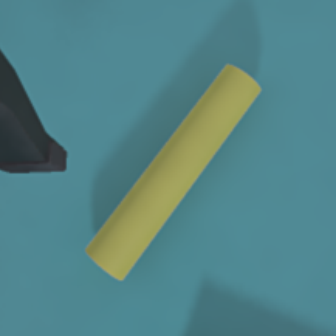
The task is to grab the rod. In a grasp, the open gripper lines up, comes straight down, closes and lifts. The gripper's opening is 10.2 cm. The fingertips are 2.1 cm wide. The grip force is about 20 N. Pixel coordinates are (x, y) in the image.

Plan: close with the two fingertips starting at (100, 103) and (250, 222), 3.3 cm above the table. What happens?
The fingers miss it, and close on air.
